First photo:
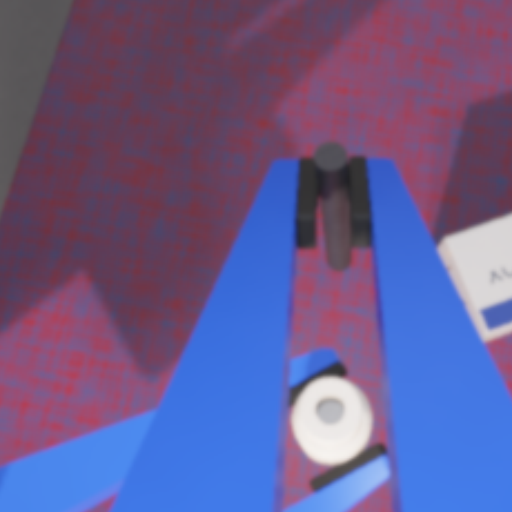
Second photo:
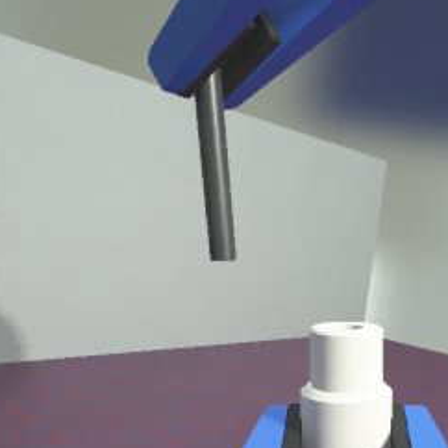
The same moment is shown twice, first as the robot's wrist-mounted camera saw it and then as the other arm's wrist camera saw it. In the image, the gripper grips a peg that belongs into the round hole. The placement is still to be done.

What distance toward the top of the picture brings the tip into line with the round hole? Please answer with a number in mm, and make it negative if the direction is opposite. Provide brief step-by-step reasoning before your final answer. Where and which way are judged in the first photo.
Tip at [339, 259], round hole at [330, 409]
Gap along the axis ≈ 8.5 mm
Pushed straight in, it lands at [340, 276]
Its miss has a component of 132.5 px toward the top of the picture
Scale that way ≈ 5.94 px/mm
Offset = 132.5 / 5.94 = 22.3 mm
So: -22.3
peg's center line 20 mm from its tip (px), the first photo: [334, 206]
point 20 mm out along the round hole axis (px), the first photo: [325, 386]
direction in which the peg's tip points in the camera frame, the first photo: [0.05, 0.44, 0.90]
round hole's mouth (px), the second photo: [346, 327]
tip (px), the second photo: [223, 260]
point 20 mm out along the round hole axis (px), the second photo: [346, 174]
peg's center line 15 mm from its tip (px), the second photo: [213, 155]
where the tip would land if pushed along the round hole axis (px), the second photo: [227, 315]
